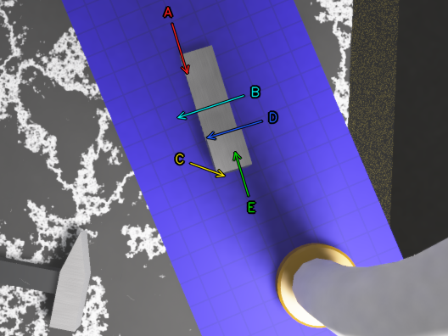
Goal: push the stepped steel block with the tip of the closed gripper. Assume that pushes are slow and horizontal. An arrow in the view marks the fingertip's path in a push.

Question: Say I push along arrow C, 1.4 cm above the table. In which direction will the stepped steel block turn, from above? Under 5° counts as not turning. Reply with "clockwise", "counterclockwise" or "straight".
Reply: counterclockwise
